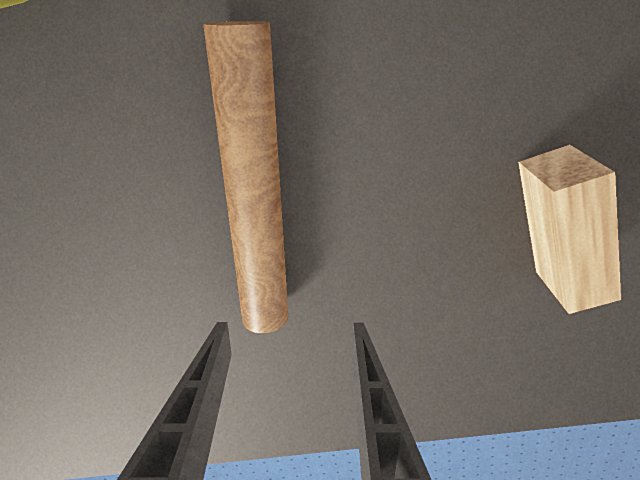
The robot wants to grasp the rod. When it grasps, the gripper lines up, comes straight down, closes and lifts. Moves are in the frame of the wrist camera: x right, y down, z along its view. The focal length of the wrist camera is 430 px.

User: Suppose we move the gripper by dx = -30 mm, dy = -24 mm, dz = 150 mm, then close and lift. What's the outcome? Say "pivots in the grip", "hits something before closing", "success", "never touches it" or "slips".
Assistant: success

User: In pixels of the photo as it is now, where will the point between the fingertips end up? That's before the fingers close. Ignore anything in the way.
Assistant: (263, 256)

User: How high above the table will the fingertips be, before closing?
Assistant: 10 mm
